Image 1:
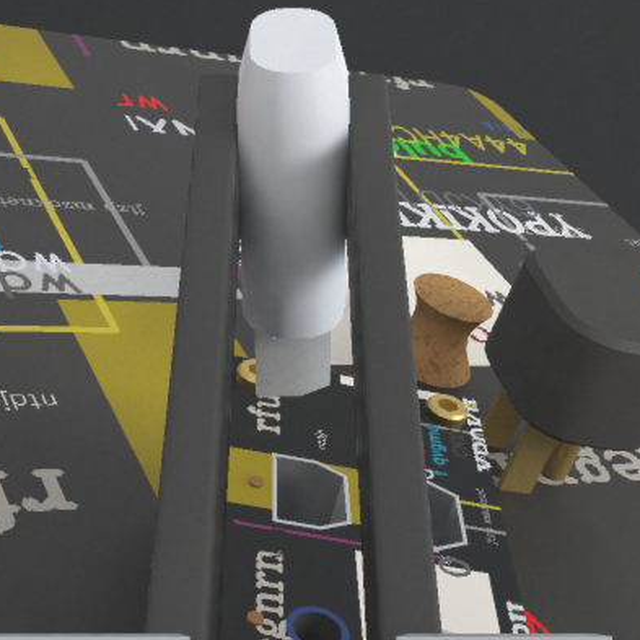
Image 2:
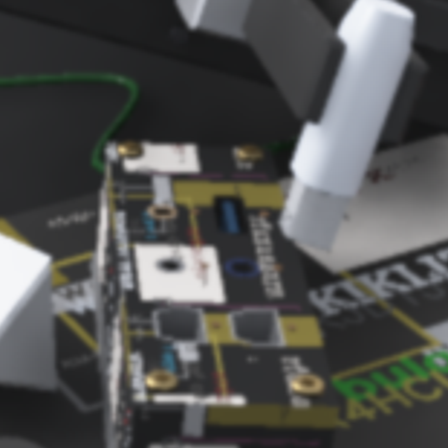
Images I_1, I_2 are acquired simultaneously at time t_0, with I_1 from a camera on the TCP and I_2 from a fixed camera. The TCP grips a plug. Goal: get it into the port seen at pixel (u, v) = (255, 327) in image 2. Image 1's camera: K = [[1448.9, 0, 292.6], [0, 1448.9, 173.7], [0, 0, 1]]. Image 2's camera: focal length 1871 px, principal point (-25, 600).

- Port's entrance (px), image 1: (311, 493)
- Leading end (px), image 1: (293, 361)
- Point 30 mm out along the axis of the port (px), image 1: (368, 300)
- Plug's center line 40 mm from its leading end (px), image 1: (293, 86)
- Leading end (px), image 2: (303, 236)
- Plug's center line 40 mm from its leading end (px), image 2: (375, 36)
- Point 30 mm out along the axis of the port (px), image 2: (274, 191)
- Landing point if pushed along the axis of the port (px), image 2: (289, 325)
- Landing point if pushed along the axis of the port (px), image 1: (257, 489)
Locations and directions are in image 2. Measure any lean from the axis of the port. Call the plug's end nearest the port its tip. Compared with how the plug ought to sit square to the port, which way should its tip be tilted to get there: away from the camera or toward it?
Away from the camera
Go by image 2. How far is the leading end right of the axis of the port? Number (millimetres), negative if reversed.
6.8
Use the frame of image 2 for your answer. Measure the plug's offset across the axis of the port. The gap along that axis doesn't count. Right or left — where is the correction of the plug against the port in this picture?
Left
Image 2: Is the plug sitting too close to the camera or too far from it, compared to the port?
Too far
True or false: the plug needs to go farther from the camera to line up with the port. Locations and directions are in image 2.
False
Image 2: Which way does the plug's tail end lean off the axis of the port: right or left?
Right
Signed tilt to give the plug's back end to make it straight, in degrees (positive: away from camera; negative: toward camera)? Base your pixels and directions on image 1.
+12.0°
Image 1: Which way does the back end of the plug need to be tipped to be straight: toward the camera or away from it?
The back end needs to be tipped away from the camera.
